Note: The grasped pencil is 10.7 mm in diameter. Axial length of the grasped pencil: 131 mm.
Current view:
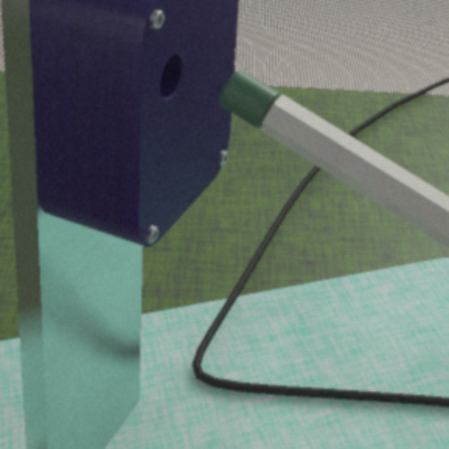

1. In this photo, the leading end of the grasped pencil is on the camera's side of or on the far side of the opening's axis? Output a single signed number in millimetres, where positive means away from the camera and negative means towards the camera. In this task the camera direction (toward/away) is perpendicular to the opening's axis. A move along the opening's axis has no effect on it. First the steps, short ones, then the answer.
Leading end at (228, 86), opening at (172, 76)
Gap along the axis ≈ 12.4 mm
Pushed straight in, it lands at (185, 74)
Its miss has a component of 11.8 px away from the camera
Scale that way ≈ 1.66 px/mm
Offset = 11.8 / 1.66 = 7.1 mm
=> +7.1
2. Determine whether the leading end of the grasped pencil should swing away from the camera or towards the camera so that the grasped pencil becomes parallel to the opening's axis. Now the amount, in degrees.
away, 8°
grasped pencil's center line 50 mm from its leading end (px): (397, 190)
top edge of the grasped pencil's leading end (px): (237, 71)
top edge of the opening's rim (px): (179, 54)
